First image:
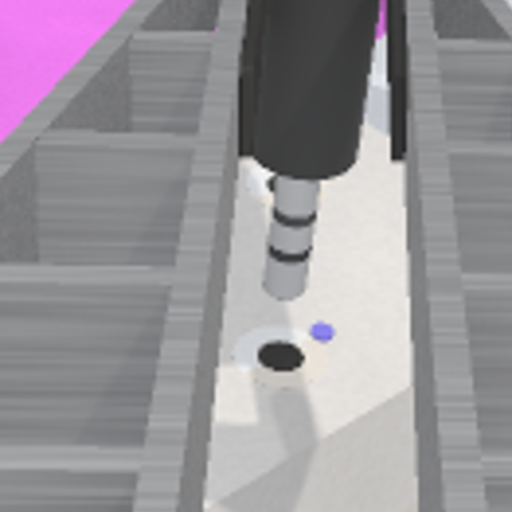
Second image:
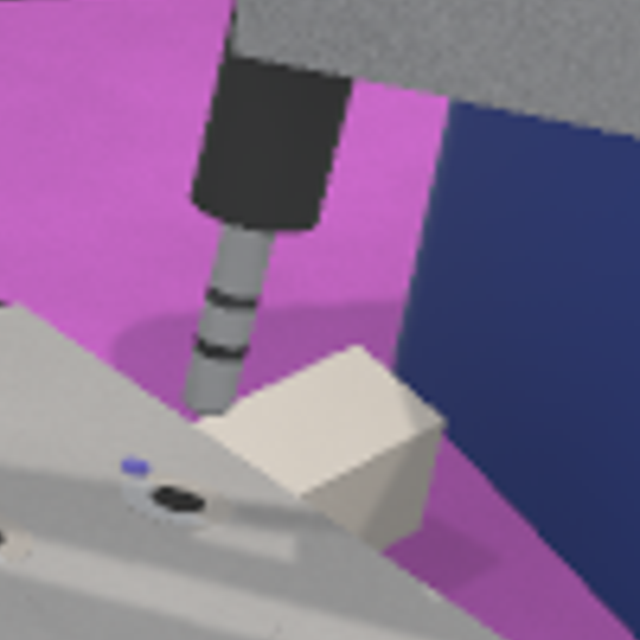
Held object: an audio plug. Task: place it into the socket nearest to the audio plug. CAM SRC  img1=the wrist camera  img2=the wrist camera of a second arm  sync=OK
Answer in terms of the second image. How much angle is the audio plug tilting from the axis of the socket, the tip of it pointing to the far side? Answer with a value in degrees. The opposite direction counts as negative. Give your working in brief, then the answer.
If it were straight, the audio plug would be seen about 67° from end-on
It's seen about 67° from end-on
Its back end leans 67 - 67 = 0°
So: 0
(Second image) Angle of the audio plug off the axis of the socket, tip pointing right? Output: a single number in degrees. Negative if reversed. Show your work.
Tip at [205, 409]
20 mm back along its center line: [276, 116]
If it were straight, that would be at [276, 116]
The difference has a component of 0.0 px right
At about 15.83 px/mm, that's 0.0 / 15.83 = 0.0 mm
Its back end leans asin(0.0 / 20) = 0° that way
So: 0
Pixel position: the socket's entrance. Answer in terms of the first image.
[280, 356]
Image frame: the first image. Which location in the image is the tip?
[283, 291]
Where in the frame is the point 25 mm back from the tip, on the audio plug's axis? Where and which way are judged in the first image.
[319, 27]
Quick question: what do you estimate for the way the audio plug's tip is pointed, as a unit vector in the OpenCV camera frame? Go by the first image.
[-0.16, 0.86, 0.49]
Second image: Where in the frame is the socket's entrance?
[176, 500]
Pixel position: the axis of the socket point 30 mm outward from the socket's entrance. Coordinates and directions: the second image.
[280, 66]
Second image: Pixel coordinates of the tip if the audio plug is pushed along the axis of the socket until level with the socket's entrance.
[182, 504]
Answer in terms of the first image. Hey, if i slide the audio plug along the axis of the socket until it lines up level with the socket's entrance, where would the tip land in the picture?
[274, 359]
